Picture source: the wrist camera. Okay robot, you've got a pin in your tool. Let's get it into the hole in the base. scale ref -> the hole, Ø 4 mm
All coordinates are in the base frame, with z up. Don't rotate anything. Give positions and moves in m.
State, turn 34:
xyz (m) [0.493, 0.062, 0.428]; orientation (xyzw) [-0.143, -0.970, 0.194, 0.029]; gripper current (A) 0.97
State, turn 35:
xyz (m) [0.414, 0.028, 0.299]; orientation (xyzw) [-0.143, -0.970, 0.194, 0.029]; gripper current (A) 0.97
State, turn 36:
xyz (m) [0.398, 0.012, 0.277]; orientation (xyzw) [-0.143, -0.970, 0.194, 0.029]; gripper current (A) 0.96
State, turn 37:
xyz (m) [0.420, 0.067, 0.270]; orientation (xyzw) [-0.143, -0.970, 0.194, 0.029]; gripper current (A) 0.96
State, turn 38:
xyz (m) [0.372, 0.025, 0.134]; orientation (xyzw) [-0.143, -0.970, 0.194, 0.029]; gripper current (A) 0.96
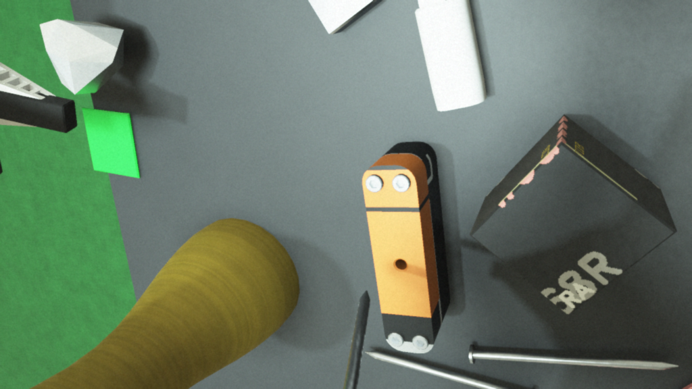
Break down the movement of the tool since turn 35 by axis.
[-0.042, -0.003, -0.165]
